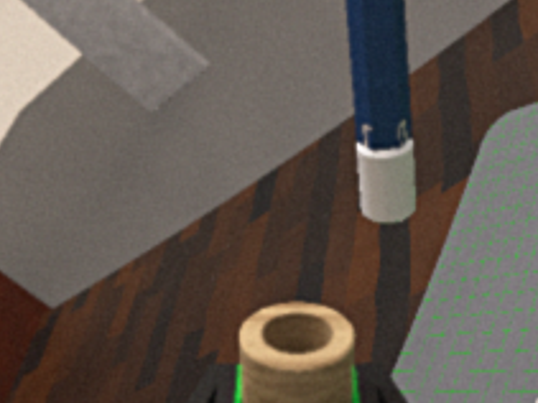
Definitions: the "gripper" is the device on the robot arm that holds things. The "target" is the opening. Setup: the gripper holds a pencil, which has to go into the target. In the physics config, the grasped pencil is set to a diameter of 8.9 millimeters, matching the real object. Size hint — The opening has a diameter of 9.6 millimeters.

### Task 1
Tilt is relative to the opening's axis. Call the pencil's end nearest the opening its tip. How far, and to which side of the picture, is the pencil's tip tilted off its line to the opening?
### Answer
5° to the right

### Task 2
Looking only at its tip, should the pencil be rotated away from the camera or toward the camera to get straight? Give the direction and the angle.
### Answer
Toward the camera, 3°

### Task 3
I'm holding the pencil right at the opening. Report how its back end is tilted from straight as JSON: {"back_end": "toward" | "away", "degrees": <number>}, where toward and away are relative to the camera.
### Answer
{"back_end": "toward", "degrees": 3}

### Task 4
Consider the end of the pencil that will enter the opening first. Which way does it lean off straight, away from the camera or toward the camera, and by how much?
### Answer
Away from the camera, 3°

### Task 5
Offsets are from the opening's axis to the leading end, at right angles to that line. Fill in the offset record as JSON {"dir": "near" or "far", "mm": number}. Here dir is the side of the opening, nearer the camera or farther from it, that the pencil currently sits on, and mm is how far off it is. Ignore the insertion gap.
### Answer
{"dir": "far", "mm": 32.0}

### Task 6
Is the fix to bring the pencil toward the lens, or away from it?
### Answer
Toward the lens, 32.0 mm.

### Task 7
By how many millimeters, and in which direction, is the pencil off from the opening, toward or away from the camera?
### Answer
32.0 mm away from the camera

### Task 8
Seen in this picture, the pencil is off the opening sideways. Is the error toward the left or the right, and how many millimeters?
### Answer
Toward the right, 12.8 mm

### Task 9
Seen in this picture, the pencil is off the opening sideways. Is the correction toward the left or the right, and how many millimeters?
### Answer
Toward the left, 12.8 mm

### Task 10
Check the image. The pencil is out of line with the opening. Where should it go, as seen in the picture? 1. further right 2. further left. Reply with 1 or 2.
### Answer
2
